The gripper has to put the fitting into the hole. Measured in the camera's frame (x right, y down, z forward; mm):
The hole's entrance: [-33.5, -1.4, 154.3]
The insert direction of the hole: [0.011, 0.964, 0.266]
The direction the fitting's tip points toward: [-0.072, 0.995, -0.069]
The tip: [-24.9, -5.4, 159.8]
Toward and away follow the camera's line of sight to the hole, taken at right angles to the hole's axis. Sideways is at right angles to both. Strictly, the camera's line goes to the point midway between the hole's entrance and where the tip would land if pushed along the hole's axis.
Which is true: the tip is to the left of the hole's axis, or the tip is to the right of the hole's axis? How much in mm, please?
right, 9.7 mm
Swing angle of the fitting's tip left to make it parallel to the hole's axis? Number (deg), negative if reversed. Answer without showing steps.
-8.3
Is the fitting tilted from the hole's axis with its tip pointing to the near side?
yes
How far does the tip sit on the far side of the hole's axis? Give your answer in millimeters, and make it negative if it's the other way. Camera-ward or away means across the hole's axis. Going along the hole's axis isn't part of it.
4.6
